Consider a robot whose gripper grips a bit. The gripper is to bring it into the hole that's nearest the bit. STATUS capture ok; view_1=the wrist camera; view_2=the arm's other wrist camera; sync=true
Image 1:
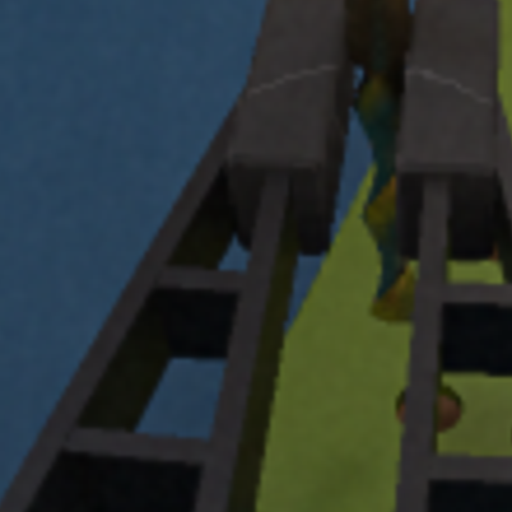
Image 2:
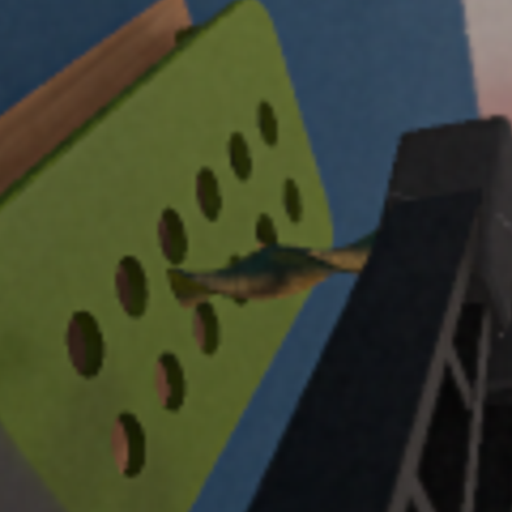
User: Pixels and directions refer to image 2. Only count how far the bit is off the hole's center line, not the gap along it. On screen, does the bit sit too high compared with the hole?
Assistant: Yes
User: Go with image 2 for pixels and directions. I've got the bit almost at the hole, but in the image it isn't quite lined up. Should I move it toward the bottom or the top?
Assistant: bottom
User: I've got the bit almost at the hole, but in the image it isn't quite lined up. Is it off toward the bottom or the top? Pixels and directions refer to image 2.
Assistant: top
